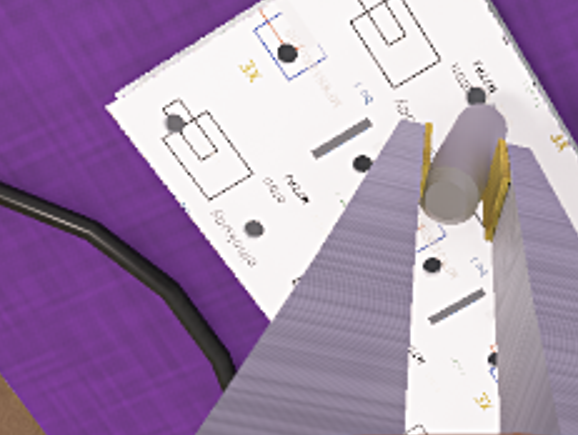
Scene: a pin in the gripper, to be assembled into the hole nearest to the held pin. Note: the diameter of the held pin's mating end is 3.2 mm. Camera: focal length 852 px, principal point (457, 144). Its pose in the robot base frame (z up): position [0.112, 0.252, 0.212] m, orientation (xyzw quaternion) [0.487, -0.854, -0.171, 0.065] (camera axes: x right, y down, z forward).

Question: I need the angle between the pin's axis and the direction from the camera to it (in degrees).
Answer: 20
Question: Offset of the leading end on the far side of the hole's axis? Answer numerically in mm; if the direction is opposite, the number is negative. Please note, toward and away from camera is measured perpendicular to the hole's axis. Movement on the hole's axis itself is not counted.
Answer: 2.4
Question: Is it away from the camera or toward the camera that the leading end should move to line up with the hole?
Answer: toward
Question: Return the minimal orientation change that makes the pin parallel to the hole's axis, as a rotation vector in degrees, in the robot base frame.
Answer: [13, -4, 0]
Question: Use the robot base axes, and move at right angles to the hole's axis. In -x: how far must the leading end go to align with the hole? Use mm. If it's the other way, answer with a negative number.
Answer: -3.3
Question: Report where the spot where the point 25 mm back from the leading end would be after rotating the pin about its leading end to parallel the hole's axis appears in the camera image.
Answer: (502, 133)
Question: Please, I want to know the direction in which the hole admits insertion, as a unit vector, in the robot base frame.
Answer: [0.00, 0.11, -0.99]
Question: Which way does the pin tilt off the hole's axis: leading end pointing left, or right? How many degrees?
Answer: 14 degrees right
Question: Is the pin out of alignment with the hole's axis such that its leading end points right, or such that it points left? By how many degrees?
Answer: 14 degrees right
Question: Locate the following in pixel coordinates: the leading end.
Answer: (493, 103)
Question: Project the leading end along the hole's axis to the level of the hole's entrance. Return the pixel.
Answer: (493, 102)
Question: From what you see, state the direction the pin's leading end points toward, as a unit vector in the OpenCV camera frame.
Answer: [0.19, -0.35, 0.92]
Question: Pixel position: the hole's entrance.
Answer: (476, 97)
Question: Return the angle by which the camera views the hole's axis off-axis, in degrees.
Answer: 15
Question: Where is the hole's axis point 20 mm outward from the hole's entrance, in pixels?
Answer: (481, 120)
